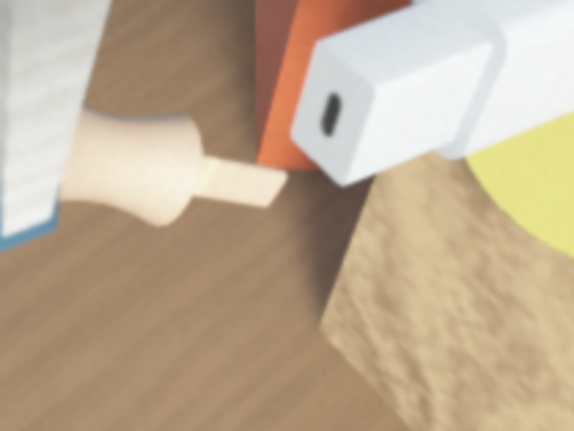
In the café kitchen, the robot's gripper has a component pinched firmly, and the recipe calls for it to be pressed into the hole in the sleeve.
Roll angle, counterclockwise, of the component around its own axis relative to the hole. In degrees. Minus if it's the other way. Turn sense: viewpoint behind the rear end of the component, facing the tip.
0.0
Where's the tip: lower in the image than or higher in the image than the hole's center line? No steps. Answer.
Lower
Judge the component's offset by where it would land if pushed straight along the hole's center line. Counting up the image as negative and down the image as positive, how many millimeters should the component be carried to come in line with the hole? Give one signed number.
-4.8 mm
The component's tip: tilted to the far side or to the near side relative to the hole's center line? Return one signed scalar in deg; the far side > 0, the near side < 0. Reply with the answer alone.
10.1
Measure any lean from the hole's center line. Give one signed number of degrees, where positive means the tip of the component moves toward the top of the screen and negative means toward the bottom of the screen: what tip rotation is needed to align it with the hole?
25.0
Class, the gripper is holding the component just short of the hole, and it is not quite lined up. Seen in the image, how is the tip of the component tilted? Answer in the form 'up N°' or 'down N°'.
down 25.0°
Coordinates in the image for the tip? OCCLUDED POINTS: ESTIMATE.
(274, 188)
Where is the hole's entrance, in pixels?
(330, 114)
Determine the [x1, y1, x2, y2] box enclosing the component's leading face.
[262, 170, 286, 206]
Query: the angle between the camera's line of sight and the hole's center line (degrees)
52.9 degrees
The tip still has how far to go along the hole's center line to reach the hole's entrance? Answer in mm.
8.1 mm
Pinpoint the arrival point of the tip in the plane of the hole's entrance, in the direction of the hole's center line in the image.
(337, 162)
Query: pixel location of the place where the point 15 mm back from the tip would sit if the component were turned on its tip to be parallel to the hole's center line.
(151, 238)
